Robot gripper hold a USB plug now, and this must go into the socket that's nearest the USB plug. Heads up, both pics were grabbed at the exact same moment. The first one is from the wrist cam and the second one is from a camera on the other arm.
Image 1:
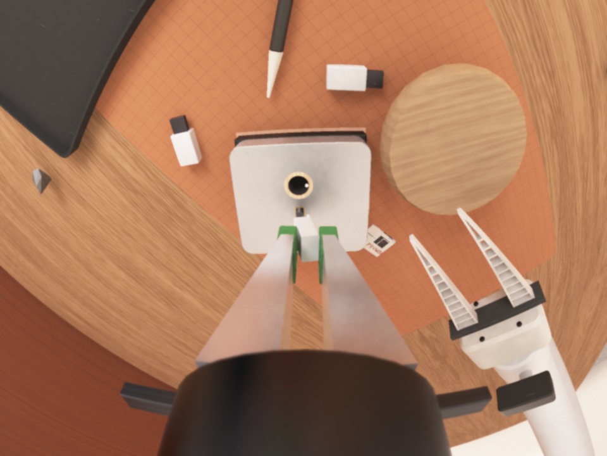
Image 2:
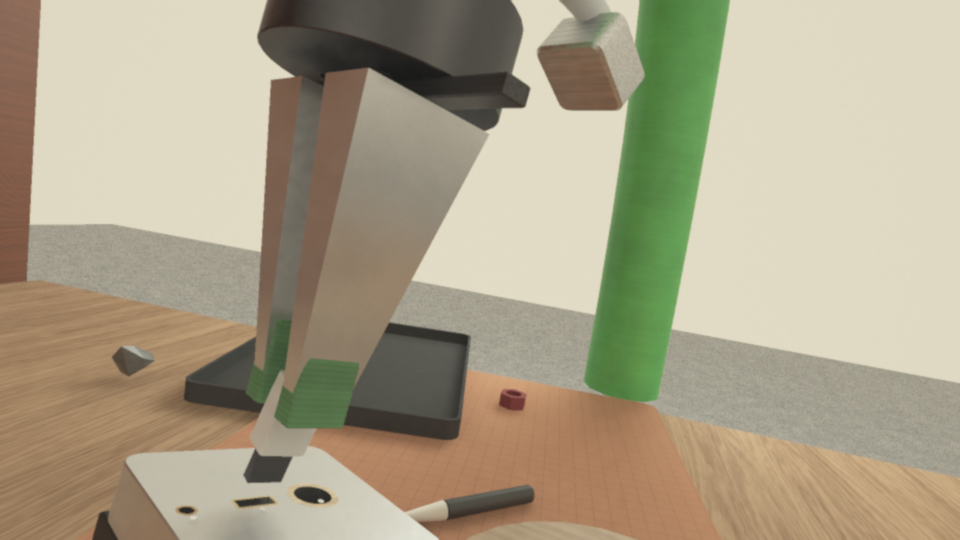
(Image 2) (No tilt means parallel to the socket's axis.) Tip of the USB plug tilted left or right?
Left
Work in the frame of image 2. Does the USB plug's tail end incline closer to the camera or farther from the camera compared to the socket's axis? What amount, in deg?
Closer, 8.3°
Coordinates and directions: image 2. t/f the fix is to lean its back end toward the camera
false
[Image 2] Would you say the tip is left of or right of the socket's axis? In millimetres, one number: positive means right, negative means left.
0
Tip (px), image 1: (298, 220)
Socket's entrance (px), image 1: (300, 216)
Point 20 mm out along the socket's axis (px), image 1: (299, 230)
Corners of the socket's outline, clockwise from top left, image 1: (295, 207), (303, 207), (304, 224), (296, 224)
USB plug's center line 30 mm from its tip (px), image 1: (307, 242)
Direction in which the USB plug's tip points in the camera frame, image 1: [-0.18, -0.43, 0.89]
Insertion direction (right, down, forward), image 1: [0.02, -0.48, 0.88]
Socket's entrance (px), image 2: (255, 502)
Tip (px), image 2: (262, 479)
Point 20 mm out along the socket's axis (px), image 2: (271, 443)
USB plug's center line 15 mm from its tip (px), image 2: (280, 439)
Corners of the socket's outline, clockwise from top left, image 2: (233, 500), (269, 496), (276, 503), (240, 508)
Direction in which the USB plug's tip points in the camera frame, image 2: [-0.43, 0.90, 0.10]
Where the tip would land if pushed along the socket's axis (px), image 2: (256, 501)
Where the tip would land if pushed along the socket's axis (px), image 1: (299, 215)
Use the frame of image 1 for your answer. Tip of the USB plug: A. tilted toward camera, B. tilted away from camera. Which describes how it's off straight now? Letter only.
B
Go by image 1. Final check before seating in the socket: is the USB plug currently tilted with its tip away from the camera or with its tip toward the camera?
It is tilted with its tip 3.8° away from the camera.
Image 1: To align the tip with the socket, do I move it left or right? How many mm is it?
Right, 1 mm
